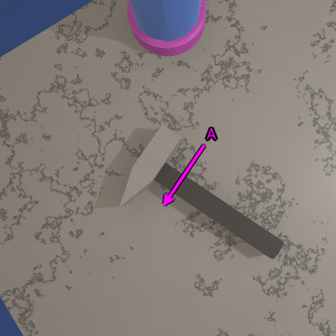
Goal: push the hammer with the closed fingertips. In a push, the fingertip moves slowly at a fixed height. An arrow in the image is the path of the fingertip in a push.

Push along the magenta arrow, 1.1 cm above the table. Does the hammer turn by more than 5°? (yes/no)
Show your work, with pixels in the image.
The push goes from [203, 146] to [164, 203].
In the image, it goes mostly down.
The center of mass is at [158, 167].
The push's line passes right of the center of mass.
Pushing down, right of the center of mass, turns it clockwise.
Answer: yes
